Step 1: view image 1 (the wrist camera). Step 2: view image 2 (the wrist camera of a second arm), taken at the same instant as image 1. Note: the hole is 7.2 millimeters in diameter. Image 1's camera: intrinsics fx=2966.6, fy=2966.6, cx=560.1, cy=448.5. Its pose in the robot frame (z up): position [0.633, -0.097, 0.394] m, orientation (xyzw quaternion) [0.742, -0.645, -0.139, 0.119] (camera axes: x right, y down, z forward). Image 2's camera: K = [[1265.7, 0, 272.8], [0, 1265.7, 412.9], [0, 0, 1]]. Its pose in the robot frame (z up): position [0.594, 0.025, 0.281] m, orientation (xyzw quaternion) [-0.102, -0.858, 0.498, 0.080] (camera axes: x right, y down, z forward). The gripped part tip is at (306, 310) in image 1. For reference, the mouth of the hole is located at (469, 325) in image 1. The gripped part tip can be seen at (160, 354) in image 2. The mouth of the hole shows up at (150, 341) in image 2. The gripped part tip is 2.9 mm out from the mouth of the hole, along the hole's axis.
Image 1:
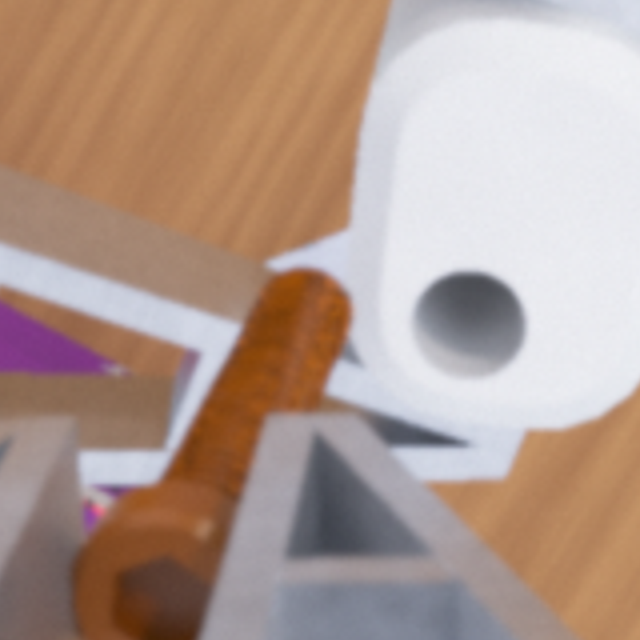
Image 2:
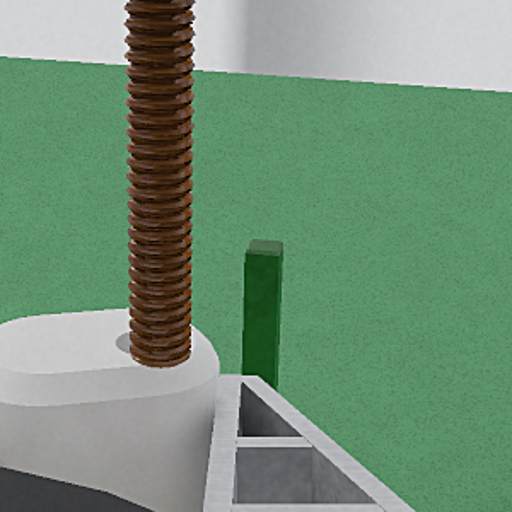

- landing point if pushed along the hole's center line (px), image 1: (309, 295)

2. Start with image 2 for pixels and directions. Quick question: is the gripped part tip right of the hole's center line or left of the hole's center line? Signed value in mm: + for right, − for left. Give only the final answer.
+1.0

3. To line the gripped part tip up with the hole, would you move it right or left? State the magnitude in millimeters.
1.0 mm left
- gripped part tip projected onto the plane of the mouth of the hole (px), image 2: (161, 382)

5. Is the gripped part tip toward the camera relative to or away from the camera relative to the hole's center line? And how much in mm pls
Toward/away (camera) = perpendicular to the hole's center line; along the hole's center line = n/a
9.8 mm toward

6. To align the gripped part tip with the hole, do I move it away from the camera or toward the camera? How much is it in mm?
9.8 mm away
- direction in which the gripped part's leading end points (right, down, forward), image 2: [-0.04, 0.86, 0.51]
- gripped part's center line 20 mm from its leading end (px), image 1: (249, 427)
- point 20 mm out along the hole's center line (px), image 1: (458, 443)
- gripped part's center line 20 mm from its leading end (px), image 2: (160, 151)

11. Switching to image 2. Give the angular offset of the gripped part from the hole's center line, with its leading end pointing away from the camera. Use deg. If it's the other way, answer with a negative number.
+4

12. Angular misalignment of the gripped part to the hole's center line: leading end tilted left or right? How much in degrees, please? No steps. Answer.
1° left
